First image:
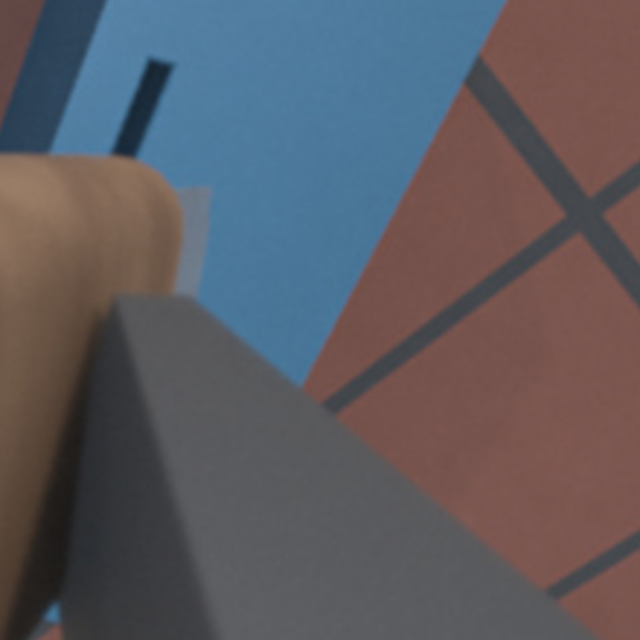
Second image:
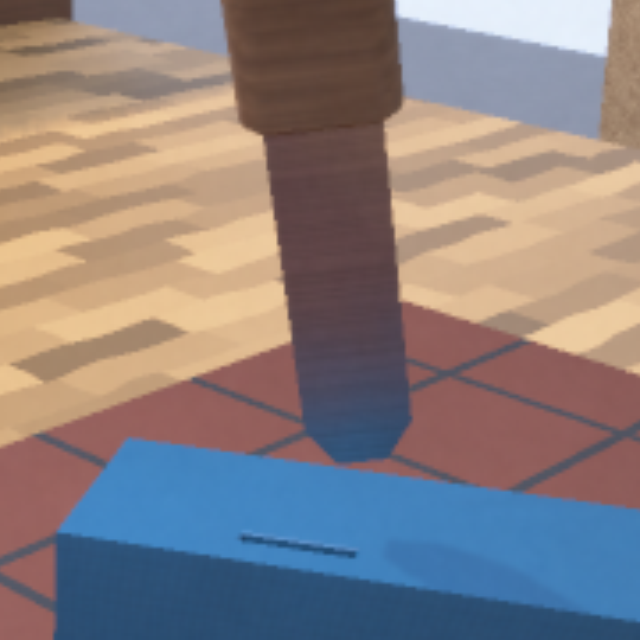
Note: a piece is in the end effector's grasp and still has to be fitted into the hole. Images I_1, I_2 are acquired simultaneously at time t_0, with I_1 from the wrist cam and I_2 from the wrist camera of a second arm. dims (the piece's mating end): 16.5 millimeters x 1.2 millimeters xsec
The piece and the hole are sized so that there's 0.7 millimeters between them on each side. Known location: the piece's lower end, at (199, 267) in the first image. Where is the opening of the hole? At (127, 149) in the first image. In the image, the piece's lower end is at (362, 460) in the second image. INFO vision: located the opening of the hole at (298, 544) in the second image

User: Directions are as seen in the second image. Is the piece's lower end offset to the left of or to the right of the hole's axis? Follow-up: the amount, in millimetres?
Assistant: Right, 9.1 mm
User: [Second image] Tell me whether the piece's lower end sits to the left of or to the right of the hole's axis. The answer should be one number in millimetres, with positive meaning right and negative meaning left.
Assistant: 9.1
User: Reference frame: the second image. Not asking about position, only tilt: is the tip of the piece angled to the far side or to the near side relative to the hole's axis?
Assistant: Far side
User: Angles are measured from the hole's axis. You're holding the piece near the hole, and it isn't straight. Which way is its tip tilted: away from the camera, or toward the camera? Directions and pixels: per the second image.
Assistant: away
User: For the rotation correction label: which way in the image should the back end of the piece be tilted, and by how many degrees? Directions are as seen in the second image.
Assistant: Right, 7.6°
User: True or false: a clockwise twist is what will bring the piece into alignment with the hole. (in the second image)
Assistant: True
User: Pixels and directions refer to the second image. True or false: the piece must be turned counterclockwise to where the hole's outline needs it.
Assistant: False
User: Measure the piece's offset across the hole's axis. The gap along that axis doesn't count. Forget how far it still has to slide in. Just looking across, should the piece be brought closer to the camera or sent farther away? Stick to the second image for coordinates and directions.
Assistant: closer
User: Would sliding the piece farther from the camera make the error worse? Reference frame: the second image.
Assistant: Yes
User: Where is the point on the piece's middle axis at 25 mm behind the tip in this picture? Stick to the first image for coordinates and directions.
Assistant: (163, 287)
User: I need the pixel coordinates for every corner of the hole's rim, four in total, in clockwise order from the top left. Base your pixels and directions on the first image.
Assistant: (150, 60), (174, 66), (105, 233), (83, 227)
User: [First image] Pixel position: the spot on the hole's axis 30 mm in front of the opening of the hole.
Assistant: (187, 212)
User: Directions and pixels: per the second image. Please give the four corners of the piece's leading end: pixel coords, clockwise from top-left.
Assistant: (337, 461), (387, 456), (387, 459), (337, 464)
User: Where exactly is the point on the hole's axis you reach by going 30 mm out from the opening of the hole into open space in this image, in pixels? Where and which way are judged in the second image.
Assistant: (308, 361)
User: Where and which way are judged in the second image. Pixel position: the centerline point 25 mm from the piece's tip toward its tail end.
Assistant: (348, 341)
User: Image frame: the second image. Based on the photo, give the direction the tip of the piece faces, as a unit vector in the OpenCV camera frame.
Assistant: [0.13, 0.80, 0.58]
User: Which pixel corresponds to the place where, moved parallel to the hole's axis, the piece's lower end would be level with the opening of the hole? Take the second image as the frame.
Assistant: (358, 526)
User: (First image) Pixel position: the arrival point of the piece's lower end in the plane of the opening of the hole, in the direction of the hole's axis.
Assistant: (176, 240)
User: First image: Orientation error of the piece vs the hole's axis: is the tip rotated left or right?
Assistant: Right
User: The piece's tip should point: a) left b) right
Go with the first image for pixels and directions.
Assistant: a
